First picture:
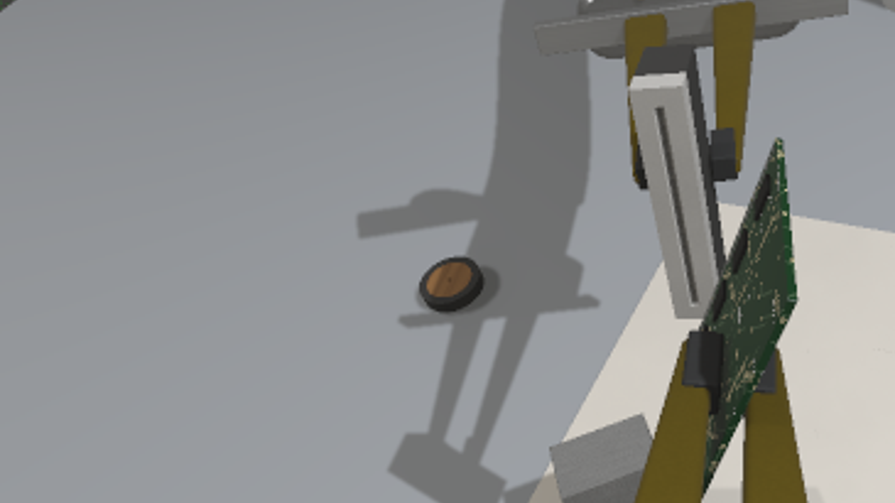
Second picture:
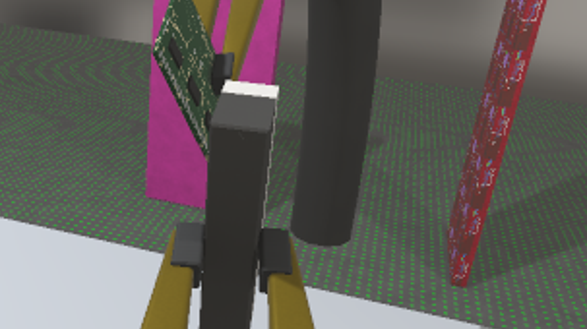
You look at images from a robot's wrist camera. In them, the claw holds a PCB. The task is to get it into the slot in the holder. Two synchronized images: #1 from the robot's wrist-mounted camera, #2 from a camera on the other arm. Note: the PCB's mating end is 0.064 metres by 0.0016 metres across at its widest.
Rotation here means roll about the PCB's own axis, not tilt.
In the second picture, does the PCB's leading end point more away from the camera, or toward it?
toward
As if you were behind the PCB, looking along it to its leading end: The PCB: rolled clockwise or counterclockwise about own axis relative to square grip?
clockwise
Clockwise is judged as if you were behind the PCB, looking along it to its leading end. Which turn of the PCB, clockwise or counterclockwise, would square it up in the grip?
counterclockwise
